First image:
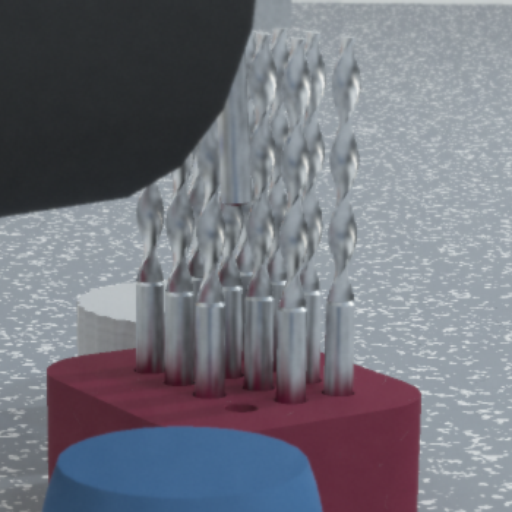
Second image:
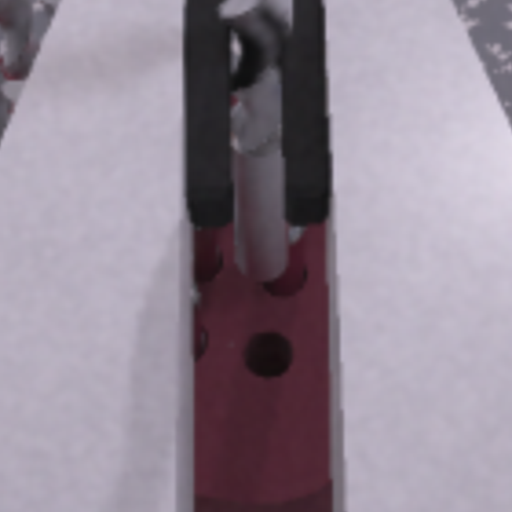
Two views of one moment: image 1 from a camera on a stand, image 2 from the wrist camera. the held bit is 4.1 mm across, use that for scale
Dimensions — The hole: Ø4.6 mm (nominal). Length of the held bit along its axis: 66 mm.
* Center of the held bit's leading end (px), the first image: (236, 203)
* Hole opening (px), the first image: (241, 407)
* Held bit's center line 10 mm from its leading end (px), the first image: (233, 128)
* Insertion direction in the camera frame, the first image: [-0.03, 0.97, 0.25]
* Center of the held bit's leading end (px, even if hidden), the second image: (262, 257)
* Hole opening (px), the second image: (268, 354)
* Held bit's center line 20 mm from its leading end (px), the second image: (259, 174)
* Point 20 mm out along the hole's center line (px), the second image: (266, 280)
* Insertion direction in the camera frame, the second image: [0.07, 0.49, 0.87]
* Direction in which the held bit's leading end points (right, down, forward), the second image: [0.07, 0.42, 0.90]
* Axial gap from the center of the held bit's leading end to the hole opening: 28.2 mm
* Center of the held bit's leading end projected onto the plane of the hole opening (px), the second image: (265, 365)
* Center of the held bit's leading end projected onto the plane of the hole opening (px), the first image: (234, 408)
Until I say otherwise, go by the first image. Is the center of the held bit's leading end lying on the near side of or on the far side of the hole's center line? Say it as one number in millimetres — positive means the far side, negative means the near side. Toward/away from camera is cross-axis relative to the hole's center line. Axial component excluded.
-0.5
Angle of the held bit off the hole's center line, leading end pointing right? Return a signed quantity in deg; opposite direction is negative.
3
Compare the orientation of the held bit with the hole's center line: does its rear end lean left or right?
Left
